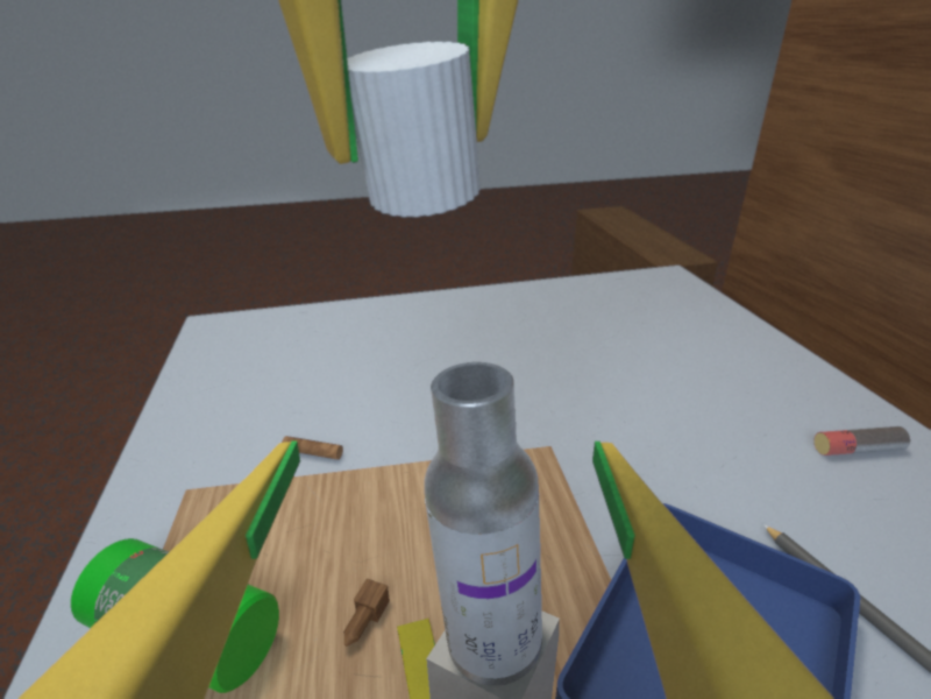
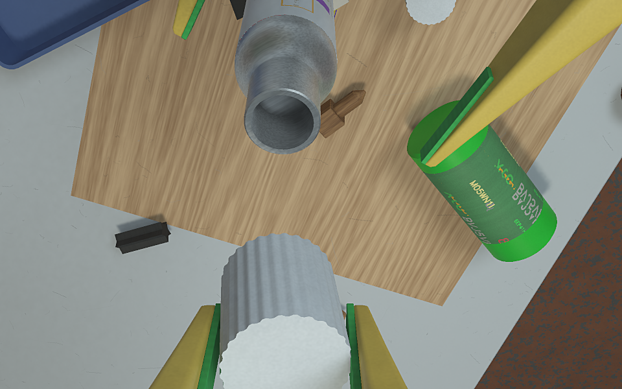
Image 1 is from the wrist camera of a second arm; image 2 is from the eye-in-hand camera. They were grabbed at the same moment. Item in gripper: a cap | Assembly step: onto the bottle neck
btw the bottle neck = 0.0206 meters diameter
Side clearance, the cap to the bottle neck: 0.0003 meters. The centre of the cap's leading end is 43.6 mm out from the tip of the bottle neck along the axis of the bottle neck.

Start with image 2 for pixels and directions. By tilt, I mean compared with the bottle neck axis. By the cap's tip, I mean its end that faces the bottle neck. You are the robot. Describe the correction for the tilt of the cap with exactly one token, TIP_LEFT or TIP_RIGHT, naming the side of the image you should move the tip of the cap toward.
TIP_RIGHT

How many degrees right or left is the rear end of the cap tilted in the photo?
5.3° right.

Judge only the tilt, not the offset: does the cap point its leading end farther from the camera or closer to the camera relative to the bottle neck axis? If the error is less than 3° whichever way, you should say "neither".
farther

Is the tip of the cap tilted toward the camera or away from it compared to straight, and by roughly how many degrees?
Away from the camera, 9.1°

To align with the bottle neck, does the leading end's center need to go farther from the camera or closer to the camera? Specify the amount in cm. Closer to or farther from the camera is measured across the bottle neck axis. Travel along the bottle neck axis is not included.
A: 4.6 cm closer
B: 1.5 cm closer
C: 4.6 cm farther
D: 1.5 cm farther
B

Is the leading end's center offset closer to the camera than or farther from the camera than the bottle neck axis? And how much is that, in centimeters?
farther, 1.5 cm

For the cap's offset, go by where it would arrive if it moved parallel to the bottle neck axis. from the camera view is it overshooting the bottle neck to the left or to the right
to the right

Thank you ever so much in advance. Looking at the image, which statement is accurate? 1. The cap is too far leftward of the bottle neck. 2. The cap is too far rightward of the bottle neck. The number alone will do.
2
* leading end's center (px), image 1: [425, 192]
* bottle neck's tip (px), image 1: [472, 381]
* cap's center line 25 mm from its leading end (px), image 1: [407, 73]
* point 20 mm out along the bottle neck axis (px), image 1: [465, 307]
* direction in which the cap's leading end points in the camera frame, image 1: [0.10, 0.78, 0.62]
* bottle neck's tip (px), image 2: [282, 123]
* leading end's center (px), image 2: [277, 280]
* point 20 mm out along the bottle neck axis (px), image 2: [279, 166]
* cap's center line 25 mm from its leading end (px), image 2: [285, 356]
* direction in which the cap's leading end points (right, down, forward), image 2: [-0.10, -0.48, 0.87]
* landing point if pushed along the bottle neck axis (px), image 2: [283, 170]
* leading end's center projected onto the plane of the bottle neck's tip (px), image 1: [444, 357]
